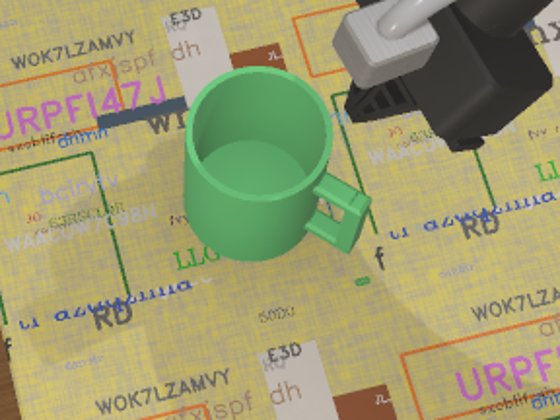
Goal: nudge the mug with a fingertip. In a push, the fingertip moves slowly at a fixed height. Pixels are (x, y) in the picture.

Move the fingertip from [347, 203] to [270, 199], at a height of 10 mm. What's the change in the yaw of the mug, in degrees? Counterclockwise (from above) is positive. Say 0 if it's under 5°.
0
